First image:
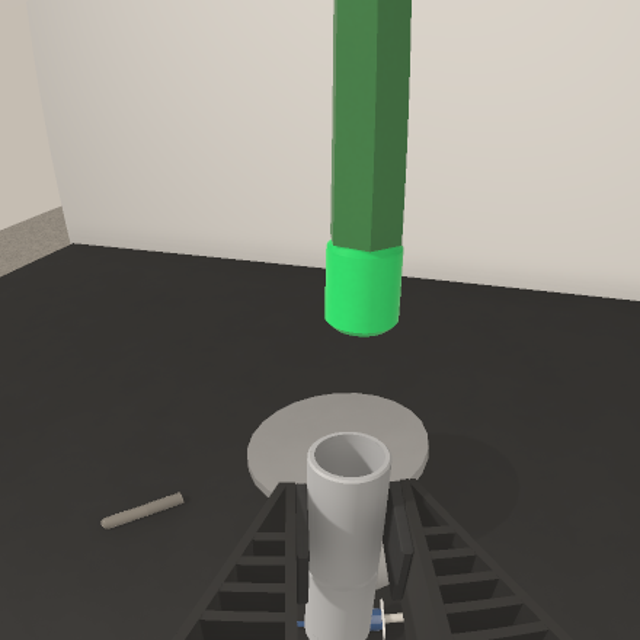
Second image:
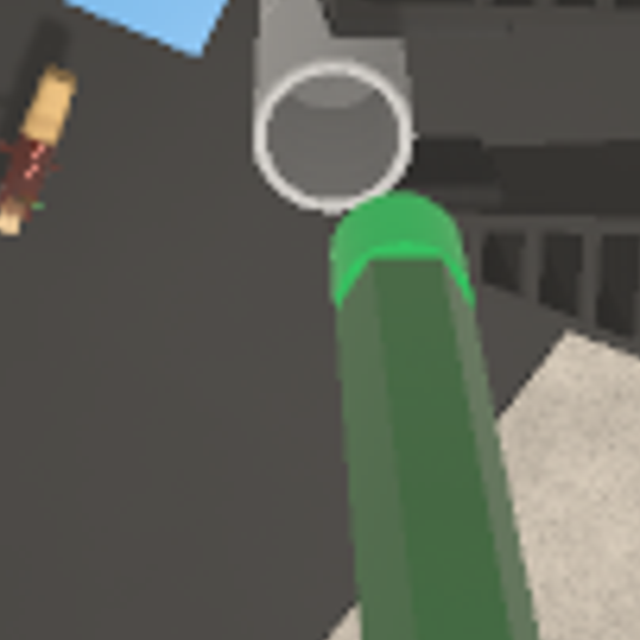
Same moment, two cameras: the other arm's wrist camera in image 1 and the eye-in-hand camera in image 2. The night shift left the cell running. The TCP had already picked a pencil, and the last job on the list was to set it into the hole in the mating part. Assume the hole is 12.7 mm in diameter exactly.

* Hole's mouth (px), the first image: (349, 454)
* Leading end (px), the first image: (361, 322)
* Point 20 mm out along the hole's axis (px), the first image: (355, 356)
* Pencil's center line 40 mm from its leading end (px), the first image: (370, 41)
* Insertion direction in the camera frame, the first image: [-0.01, 0.94, 0.34]
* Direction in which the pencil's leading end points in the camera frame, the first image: [0.00, 0.93, 0.36]
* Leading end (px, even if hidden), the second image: (395, 249)
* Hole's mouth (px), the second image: (333, 137)
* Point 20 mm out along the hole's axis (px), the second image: (335, 213)
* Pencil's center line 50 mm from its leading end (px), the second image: (436, 535)
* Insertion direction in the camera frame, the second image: [-0.01, -0.35, 0.94]
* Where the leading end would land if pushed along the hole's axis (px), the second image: (385, 137)
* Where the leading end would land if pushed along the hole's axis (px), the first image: (352, 472)
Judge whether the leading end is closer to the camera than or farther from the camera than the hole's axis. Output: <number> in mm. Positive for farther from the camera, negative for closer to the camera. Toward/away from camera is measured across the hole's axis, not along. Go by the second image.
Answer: 0.4
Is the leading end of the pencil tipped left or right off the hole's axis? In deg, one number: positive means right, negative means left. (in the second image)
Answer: -1.1
